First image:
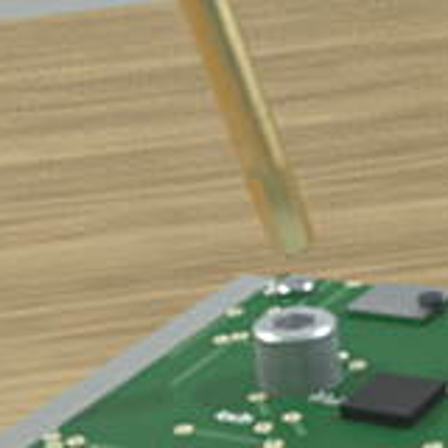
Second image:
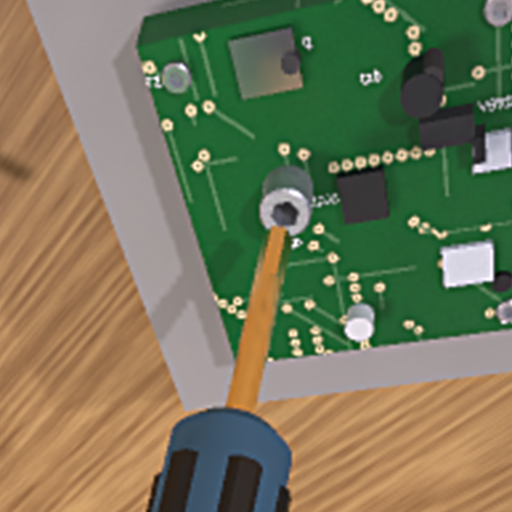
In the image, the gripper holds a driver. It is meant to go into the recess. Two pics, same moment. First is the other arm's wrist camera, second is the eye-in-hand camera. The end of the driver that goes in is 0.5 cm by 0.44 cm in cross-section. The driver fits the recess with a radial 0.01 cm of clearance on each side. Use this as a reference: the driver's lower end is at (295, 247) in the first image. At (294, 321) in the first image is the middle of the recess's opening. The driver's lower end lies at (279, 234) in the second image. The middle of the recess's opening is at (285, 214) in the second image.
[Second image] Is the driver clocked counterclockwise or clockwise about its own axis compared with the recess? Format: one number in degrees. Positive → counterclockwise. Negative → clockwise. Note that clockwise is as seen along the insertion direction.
-17

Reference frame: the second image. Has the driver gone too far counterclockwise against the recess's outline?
No

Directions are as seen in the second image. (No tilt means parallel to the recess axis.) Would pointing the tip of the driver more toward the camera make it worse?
Yes

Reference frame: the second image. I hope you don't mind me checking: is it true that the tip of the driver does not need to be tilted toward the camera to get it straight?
Yes

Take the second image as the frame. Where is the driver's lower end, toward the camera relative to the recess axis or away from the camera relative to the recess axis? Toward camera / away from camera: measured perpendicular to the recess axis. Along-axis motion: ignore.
Toward

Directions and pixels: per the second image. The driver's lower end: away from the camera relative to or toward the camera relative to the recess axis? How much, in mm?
Toward, 2 mm

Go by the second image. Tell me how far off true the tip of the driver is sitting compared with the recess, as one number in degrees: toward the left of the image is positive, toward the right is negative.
-4°

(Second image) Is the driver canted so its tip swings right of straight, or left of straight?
Right

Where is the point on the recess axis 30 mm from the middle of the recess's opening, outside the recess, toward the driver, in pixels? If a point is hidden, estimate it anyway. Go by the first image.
(265, 50)

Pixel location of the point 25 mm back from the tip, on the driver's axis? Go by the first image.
(217, 35)

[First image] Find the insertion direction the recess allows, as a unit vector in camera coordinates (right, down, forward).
[0.10, 0.91, 0.41]

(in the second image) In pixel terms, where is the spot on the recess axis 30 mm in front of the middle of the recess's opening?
(269, 331)

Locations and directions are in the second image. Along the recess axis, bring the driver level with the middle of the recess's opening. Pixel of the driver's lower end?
(283, 205)

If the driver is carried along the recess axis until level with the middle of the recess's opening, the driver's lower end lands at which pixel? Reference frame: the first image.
(302, 315)

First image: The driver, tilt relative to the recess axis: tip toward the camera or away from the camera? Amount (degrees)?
Away, 5 deg
